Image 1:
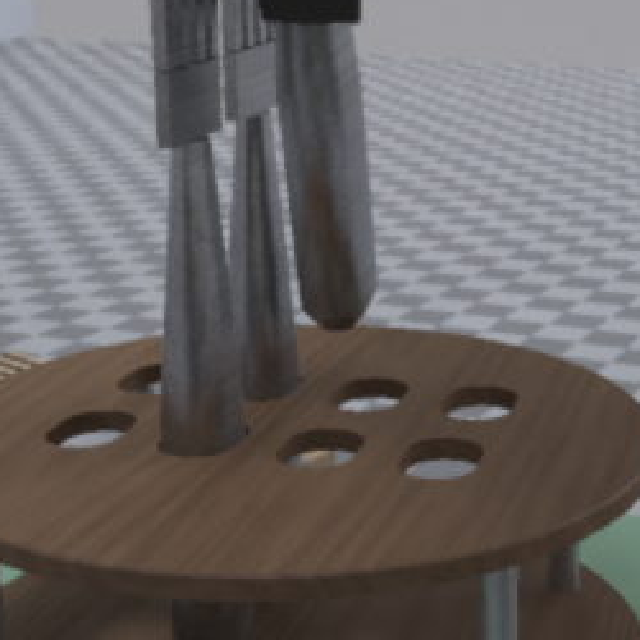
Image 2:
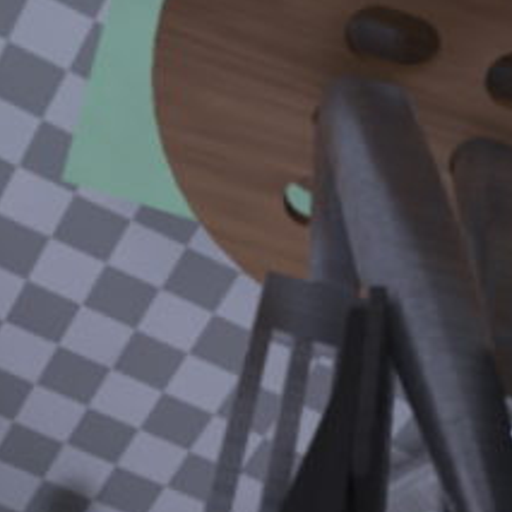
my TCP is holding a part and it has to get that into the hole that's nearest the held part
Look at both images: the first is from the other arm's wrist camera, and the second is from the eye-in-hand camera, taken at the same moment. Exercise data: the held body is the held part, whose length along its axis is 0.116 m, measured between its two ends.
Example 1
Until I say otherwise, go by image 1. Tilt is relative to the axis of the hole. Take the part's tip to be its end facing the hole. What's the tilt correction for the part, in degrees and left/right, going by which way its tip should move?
4° left

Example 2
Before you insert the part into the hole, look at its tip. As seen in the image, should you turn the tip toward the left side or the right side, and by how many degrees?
The left side, 4 degrees

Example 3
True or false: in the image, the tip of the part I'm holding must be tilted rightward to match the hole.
False

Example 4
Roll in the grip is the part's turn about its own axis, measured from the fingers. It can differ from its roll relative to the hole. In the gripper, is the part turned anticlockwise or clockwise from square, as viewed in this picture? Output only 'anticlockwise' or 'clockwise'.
clockwise

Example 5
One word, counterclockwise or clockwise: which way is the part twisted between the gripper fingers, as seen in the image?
clockwise

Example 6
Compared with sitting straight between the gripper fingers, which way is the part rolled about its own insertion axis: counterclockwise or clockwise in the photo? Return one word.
clockwise

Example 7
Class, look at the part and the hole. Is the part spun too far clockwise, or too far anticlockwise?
clockwise

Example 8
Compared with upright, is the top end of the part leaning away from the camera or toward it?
toward

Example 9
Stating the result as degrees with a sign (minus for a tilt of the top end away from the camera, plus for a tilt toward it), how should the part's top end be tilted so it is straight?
-15°

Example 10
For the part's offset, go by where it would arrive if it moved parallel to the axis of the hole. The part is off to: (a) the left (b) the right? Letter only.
a

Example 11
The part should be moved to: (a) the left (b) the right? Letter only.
b

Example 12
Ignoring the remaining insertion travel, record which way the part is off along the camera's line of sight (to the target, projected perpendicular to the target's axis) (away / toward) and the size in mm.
Away, 4 mm

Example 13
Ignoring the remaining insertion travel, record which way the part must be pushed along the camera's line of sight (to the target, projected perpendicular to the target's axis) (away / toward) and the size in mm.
Toward, 4 mm

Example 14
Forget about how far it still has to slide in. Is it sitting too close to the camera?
No
